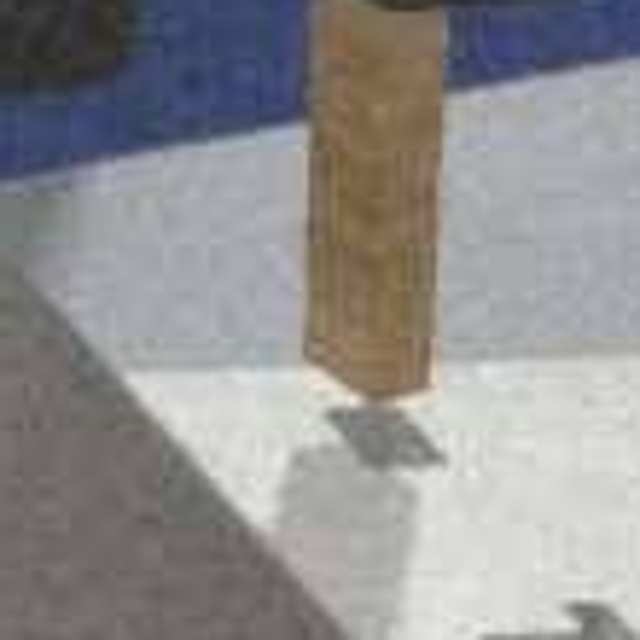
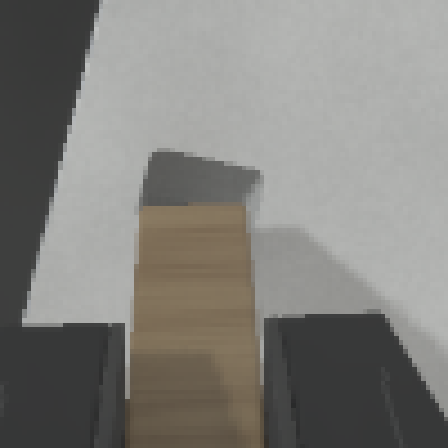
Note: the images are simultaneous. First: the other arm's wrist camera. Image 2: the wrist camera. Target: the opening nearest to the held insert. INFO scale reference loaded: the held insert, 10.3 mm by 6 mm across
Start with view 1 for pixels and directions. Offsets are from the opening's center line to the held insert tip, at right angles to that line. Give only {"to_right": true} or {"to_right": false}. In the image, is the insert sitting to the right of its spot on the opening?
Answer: {"to_right": false}
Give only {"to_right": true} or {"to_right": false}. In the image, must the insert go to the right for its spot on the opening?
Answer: {"to_right": true}
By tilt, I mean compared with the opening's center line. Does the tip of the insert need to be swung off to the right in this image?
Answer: No.
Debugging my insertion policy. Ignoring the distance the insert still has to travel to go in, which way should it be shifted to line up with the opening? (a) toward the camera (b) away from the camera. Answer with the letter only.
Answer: b
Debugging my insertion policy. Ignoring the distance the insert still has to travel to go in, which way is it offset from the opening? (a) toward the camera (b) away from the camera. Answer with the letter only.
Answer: a
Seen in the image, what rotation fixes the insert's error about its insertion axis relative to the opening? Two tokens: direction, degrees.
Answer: clockwise 14
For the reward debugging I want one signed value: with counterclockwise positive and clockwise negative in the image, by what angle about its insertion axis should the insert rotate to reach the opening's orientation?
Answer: -14°
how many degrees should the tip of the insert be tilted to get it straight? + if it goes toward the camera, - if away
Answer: +4°
